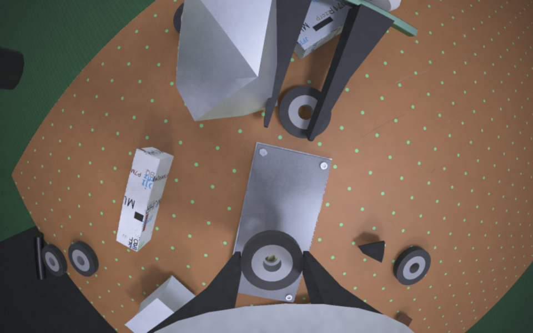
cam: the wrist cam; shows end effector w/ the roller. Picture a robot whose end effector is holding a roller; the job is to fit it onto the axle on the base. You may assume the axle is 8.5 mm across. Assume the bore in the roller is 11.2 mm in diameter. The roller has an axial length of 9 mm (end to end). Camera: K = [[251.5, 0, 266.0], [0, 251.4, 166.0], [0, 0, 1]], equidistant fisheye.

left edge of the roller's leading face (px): [241, 259]
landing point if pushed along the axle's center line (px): [271, 255]
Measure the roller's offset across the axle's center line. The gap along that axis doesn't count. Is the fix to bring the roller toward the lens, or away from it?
Away from the lens, 1.7 mm.
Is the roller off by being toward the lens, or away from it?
Toward the lens, 1.7 mm.
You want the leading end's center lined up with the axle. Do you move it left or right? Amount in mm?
0.2 mm left
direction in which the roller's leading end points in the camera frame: [-0.01, -0.05, 1.00]
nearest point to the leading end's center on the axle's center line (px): [271, 260]
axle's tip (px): [271, 258]
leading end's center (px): [271, 257]
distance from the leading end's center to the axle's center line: 1.7 mm
